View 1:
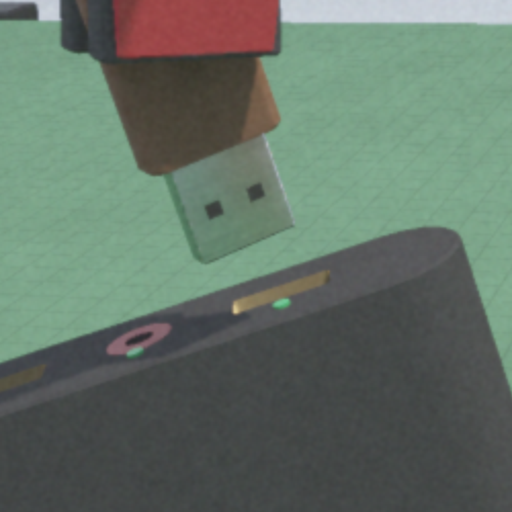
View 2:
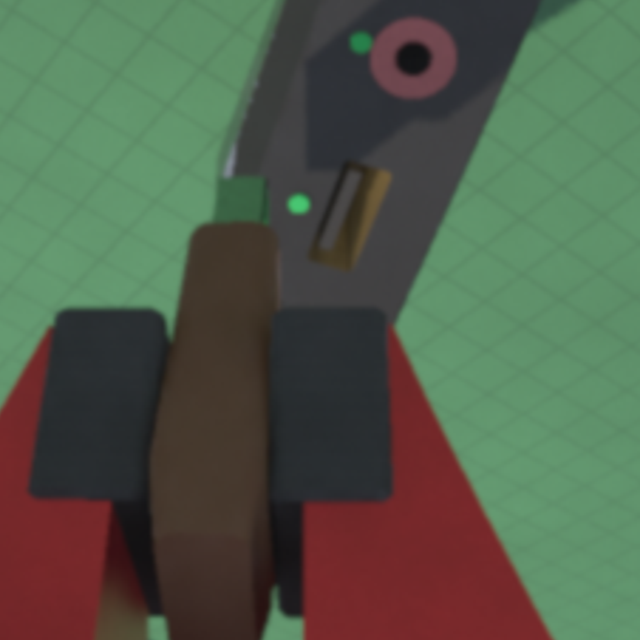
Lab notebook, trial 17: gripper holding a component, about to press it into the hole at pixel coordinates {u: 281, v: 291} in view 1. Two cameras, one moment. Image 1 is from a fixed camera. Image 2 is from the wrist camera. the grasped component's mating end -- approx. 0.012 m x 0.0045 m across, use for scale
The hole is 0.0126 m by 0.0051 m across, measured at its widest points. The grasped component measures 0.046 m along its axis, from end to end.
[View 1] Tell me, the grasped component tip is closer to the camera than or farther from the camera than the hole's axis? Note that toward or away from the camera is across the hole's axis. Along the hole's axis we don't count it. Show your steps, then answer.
View 1: tip at (245, 242), hole at (281, 291)
View 2: tip at (245, 232), hole at (348, 217)
Let g be the gap along the axis, d the offset away from view 1's camera, and s the offset to the right in view 1
s ≈ -2.2 mm
In view 1 it looks 6.9 mm out along the axis: 0.95 g + 0.3 d = 6.9
In view 2 it looks -9.7 mm across the axis (right is positive): 0.96 d - 0.26 s = -9.7
Solving: g = 10.6 mm, d = -10.7 mm
Answer: Closer

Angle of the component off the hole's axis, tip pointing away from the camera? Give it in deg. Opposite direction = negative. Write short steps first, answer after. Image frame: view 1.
Tip at (245, 242)
20 mm back along its center line: (188, 84)
If it were straight, that would be at (188, 84)
The difference has a component of 0.0 px closer to the camera
At about 1.53 px/mm, that's 0.0 / 1.53 = 0.0 mm
Its rear end leans asin(0.0 / 20) = 0° that way
Answer: 0

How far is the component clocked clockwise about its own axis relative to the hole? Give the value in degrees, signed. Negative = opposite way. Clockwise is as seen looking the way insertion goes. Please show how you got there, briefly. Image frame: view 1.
Across its tip, its midline runs from (198, 262) to (291, 222)
Matched to the hole, that would run from (196, 258) to (293, 226)
So it's rolled about 19° counterclockwise
Answer: -19
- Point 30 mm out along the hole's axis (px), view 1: (202, 68)
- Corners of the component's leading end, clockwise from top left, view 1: (193, 259), (285, 219), (297, 225), (203, 266)
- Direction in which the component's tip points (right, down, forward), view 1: [0.29, 0.93, 0.22]
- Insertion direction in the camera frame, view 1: [0.29, 0.93, 0.22]
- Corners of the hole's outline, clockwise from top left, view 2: (345, 158), (393, 173), (351, 273), (305, 259)
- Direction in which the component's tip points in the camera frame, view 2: [-0.01, -0.52, 0.86]
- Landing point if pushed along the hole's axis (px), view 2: (251, 179)
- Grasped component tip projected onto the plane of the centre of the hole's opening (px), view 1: (274, 323)
